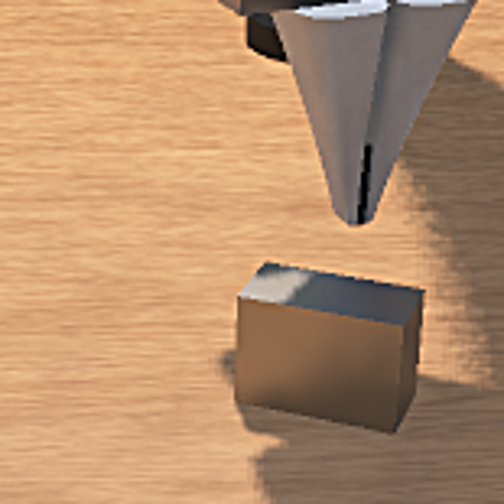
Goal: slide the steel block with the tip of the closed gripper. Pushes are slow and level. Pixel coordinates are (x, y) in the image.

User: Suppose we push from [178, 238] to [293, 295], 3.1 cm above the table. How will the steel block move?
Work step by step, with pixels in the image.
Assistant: In the image, it goes mostly right.
The center of mass is at [328, 346]. Projected to the push's height, it's at [330, 314].
The push's line passes through the center of mass.
Pushing right, through the center of mass, slides it with almost no turn.
Answer: It slides along with almost no turn.
